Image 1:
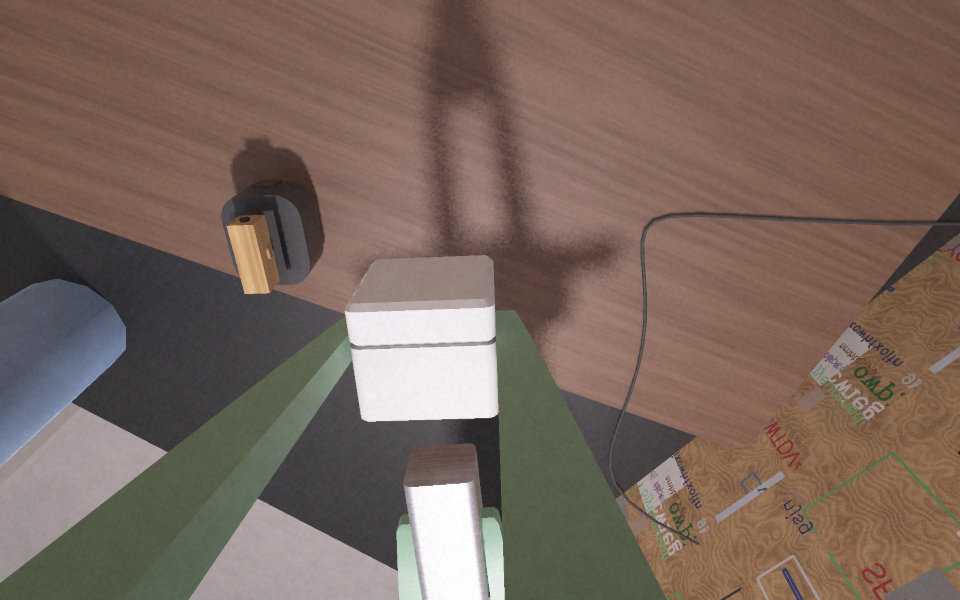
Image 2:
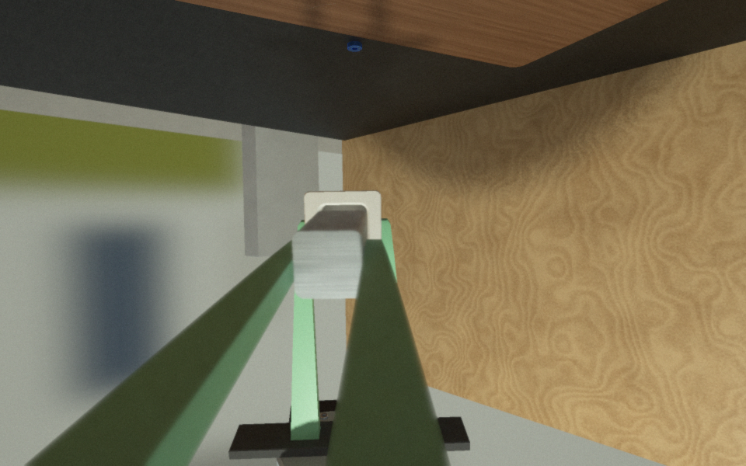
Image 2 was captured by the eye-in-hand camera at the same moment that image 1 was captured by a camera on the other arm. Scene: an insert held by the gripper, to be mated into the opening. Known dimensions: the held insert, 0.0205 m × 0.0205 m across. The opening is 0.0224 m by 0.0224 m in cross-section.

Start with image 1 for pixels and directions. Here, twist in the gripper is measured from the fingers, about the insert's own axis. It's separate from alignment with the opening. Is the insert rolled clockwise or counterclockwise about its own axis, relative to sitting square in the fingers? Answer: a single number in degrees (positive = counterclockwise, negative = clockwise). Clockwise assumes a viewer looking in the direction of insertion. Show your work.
Across its tip, its midline runs from (407, 466) to (475, 461)
Square in the fingers, that would run from (407, 466) to (475, 461)
So it's rolled about 0°
Answer: 0
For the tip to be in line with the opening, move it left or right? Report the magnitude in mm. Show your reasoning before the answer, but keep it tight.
Tip at (441, 464), opening at (435, 383)
Gap along the axis ≈ 27.7 mm
Pushed straight in, it lands at (433, 384)
Its miss has a component of 1.2 px left
Scale that way ≈ 3.6 px/mm
Offset = 1.2 / 3.6 = 0.3 mm
Answer: Right, 0.3 mm
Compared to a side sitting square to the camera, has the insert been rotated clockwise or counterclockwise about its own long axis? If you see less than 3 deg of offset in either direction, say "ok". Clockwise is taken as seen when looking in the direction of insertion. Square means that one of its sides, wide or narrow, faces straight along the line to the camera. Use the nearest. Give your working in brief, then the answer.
Across its tip, its midline runs from (407, 466) to (475, 461)
Square to the camera, that would run from (406, 469) to (475, 458)
So it's rolled about 9° counterclockwise
Answer: Counterclockwise
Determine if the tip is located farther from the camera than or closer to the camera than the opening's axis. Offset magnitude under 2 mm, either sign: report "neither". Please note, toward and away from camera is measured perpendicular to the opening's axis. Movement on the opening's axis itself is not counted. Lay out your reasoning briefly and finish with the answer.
Tip at (441, 464), opening at (435, 383)
Gap along the axis ≈ 27.7 mm
Pushed straight in, it lands at (433, 384)
Its miss has a component of 0.9 px closer to the camera
Scale that way ≈ 1.87 px/mm
Offset = 0.9 / 1.87 = 0.5 mm
Answer: neither
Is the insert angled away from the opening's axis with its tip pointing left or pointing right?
Left
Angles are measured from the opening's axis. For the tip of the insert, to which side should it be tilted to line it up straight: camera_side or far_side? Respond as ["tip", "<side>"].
["tip", "camera_side"]
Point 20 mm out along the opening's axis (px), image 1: (440, 441)
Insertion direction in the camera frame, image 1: [-0.04, -0.92, -0.39]
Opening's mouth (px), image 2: (343, 229)
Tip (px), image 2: (341, 236)
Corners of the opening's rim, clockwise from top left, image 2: (318, 205), (367, 204), (368, 252), (319, 253)
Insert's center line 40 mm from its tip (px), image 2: (329, 262)
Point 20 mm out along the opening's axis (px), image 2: (341, 233)
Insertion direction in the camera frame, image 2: [-0.03, -0.09, 1.00]
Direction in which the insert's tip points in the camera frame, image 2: [0.02, -0.19, 0.98]
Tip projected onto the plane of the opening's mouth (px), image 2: (343, 230)
